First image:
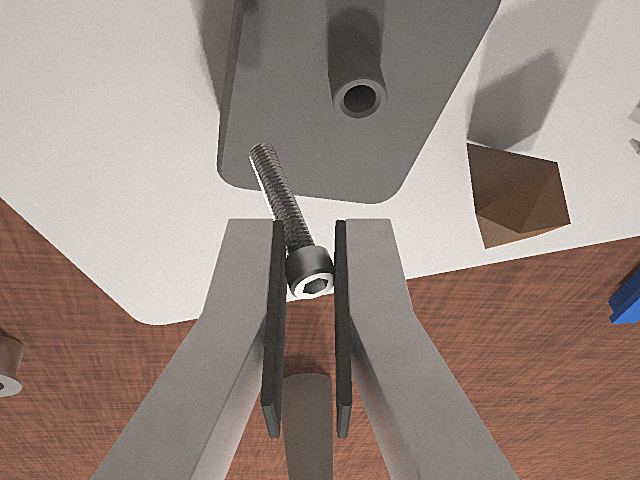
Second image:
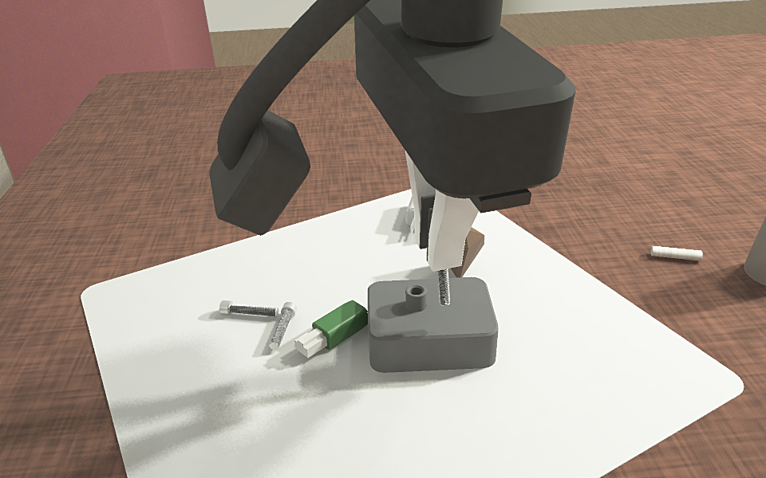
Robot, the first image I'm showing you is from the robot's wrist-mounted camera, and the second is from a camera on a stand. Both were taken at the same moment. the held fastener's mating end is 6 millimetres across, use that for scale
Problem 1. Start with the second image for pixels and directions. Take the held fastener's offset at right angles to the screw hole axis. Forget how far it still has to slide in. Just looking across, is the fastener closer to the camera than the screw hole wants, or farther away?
closer
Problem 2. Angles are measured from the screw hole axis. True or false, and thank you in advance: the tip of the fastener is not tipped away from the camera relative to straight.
True
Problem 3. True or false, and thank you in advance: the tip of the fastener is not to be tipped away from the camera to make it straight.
False
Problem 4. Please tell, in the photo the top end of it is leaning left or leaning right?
left
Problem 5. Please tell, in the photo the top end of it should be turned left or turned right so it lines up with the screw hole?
right
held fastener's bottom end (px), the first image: [261, 152]
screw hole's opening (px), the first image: [360, 101]
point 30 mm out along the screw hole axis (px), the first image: [381, 202]
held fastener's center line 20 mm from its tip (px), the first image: [287, 216]
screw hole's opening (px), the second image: [416, 290]
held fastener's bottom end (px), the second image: [444, 303]
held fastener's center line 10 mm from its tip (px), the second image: [443, 286]
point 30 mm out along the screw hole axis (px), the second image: [415, 246]
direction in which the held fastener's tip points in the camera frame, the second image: [0.09, 0.95, 0.31]
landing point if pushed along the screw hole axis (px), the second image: [444, 310]
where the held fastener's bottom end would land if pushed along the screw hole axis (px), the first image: [261, 138]
